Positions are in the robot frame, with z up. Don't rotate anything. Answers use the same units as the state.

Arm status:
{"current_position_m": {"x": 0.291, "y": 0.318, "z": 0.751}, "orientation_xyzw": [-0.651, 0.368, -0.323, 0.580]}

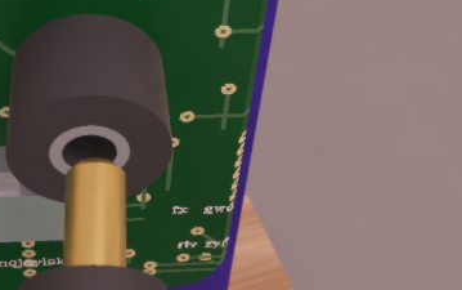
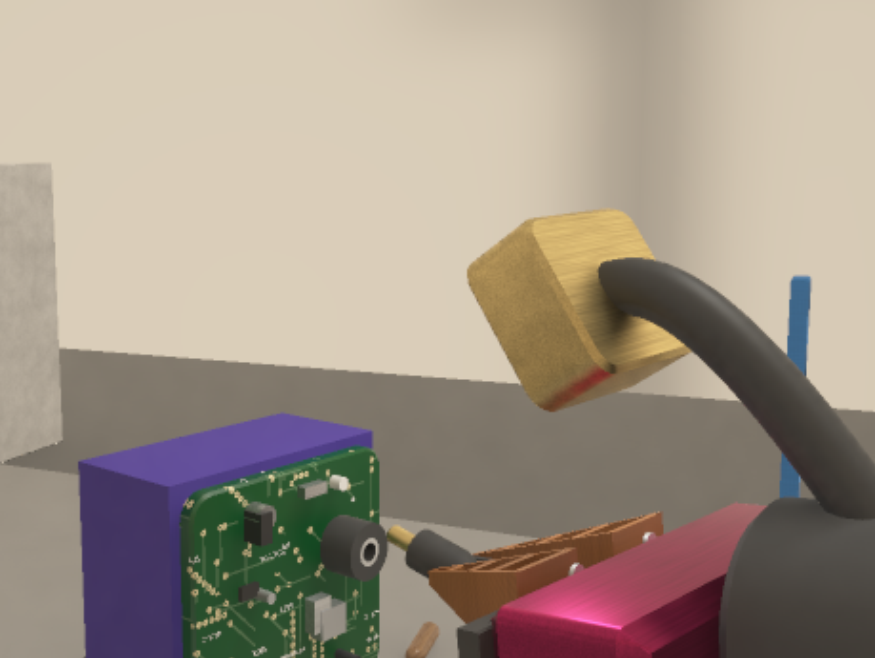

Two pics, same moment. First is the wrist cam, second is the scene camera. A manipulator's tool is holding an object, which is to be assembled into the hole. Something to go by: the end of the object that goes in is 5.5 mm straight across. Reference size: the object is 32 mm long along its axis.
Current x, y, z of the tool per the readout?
{"x": 0.291, "y": 0.318, "z": 0.751}
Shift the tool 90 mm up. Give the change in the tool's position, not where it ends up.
{"x": 0.000, "y": 0.000, "z": 0.090}
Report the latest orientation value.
[-0.651, 0.368, -0.323, 0.580]
